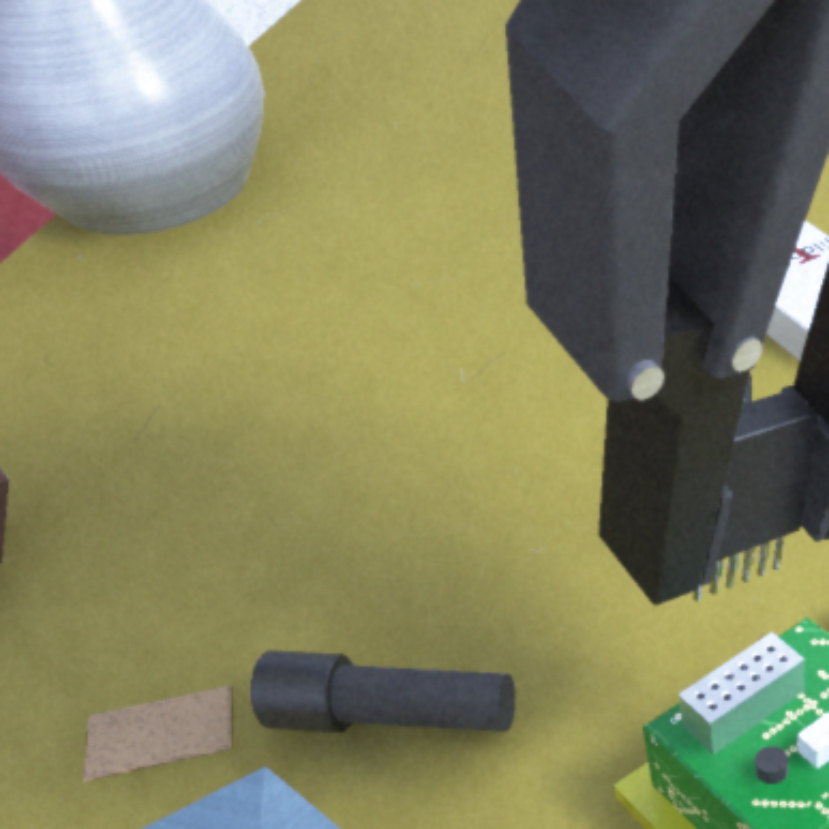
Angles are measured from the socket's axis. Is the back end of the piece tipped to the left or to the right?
right
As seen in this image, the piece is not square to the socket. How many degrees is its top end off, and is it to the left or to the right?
8 degrees, to the right
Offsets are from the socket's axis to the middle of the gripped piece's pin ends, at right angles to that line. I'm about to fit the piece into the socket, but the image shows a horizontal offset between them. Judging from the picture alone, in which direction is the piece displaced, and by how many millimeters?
Left, 0.9 mm.
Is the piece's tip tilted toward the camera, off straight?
Yes.
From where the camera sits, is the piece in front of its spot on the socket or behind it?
behind
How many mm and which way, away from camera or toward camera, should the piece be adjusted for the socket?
6.6 mm toward the camera.
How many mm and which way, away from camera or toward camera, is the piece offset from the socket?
6.6 mm away from the camera.
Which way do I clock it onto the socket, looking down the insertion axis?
Counterclockwise
